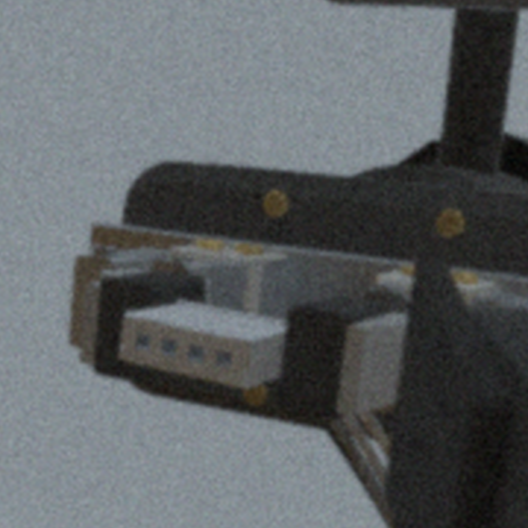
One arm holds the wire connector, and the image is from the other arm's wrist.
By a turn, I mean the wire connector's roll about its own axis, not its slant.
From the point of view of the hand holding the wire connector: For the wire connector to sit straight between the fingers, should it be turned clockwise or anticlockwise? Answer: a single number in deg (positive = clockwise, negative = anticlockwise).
2
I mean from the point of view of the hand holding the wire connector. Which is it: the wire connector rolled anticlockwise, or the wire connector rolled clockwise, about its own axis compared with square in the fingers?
anticlockwise
